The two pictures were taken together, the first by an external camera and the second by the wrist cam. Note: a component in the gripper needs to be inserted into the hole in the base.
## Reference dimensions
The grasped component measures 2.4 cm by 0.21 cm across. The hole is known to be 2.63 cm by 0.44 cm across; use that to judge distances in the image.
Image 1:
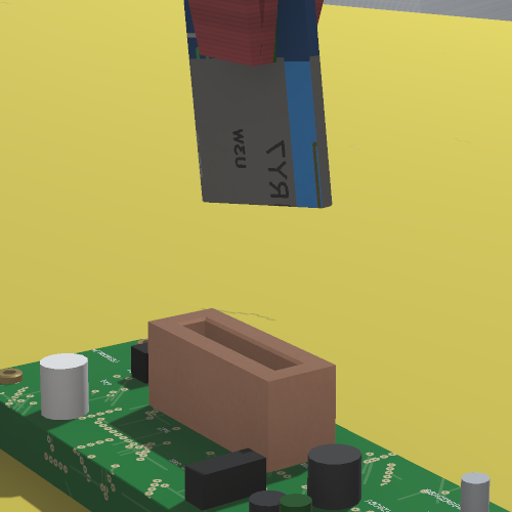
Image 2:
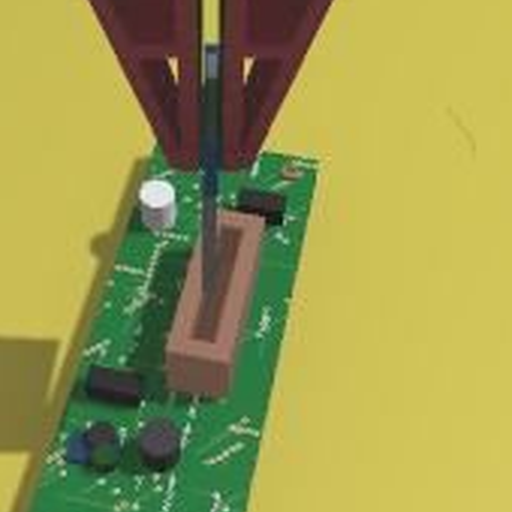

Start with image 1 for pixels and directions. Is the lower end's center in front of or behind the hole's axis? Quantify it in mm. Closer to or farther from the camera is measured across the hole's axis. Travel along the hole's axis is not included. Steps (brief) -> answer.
Image 1: lower end at (265, 204), hole at (238, 342)
Image 2: lower end at (208, 238), hole at (217, 280)
Let g be the gap along the axis, d the offset away from image 1's camera, and s the offset to the right in image 1
s ≈ 4.0 mm
In image 1 it looks 19.9 mm out along the axis: 0.95 g + 0.32 d = 19.9
In image 2 it looks -1.7 mm across the axis (right is positive): 0.71 d + 0.71 s = -1.7
Solving: g = 23.1 mm, d = -6.4 mm
Answer: in front, 6.4 mm

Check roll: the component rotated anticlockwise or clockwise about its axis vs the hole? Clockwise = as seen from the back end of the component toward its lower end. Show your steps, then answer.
Across its lower end, its midline runs from (207, 201) to (327, 207)
Matched to the hole, that would run from (221, 198) to (313, 210)
So it's rolled about 13° anticlockwise
Answer: anticlockwise

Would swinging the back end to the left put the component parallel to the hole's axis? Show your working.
Lower end at (265, 204)
20 mm back along its center line: (253, 67)
If it were straight, that would be at (265, 68)
The difference has a component of 12.2 px to the left
At about 7.04 px/mm, that's 12.2 / 7.04 = 1.7 mm
Its back end leans asin(1.7 / 20) = 5° that way, so its lower end points to the right
Answer: no

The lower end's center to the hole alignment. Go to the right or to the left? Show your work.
Lower end at (265, 204), hole at (238, 342)
Gap along the axis ≈ 23.2 mm
Pushed straight in, it lands at (265, 355)
Its miss has a component of 27.0 px to the right
Scale that way ≈ 6.74 px/mm
Offset = 27.0 / 6.74 = 4.0 mm
Answer: left

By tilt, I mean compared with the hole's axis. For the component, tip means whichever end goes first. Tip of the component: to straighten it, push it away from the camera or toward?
Away

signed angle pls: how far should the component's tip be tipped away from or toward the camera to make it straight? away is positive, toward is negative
+6°

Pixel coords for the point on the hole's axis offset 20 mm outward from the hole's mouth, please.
(238, 214)

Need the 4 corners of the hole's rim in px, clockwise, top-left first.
(180, 323), (205, 318), (300, 363), (275, 369)

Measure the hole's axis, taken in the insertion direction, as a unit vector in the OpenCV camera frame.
[-0.03, 0.98, 0.21]

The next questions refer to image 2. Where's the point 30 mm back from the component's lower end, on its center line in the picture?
(211, 101)

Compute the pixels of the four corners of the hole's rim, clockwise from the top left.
(221, 224), (242, 228), (213, 341), (190, 336)

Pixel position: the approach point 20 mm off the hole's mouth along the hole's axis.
(218, 216)

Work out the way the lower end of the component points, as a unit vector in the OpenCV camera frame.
[-0.02, 0.75, 0.66]

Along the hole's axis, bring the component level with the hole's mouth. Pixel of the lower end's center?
(208, 313)

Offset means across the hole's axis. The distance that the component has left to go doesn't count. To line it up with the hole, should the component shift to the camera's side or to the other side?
the other side

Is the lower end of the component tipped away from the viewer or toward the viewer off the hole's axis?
toward

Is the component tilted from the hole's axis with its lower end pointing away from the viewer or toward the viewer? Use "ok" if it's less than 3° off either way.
toward
